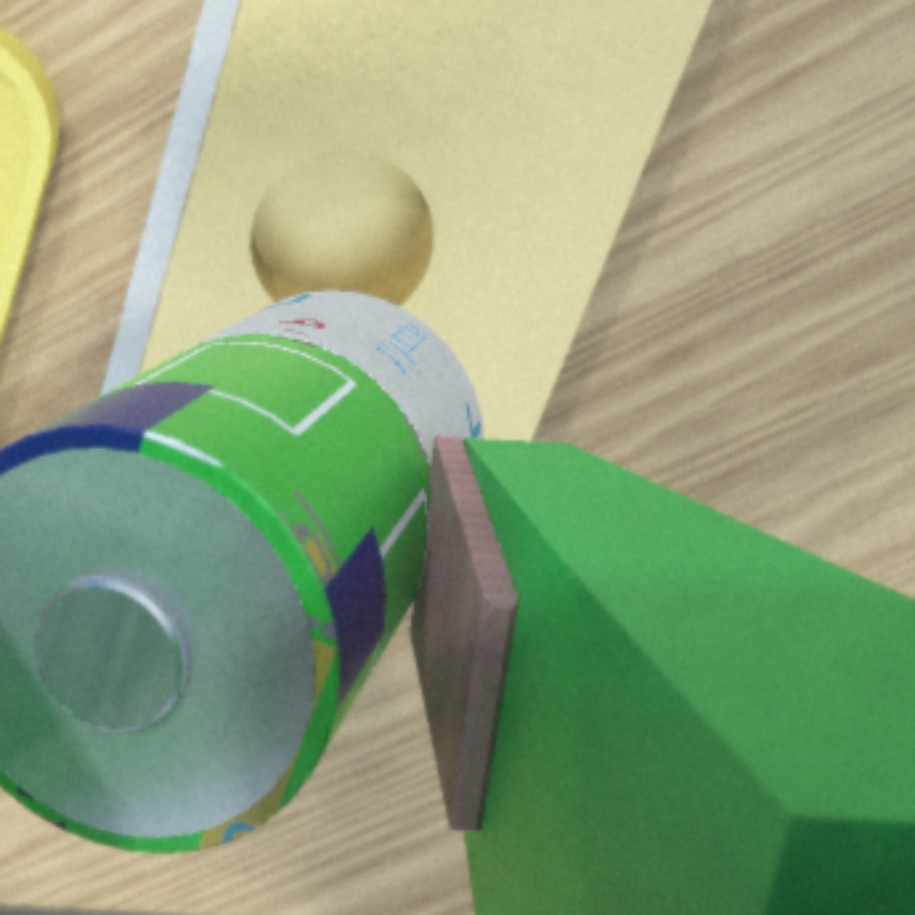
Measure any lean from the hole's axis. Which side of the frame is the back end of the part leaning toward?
Left
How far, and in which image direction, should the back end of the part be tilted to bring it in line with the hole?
16° to the right
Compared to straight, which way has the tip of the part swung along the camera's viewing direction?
Away from the camera
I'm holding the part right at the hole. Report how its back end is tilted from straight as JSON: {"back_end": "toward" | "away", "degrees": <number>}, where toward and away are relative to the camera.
{"back_end": "toward", "degrees": 13}
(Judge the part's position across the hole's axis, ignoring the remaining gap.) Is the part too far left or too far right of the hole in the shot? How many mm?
Left, 4.4 mm
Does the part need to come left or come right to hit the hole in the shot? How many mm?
Right, 4.4 mm
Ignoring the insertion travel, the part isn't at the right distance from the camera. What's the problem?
It's too close to the camera.
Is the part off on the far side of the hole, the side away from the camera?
No
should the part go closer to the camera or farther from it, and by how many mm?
farther from the camera, 7.7 mm
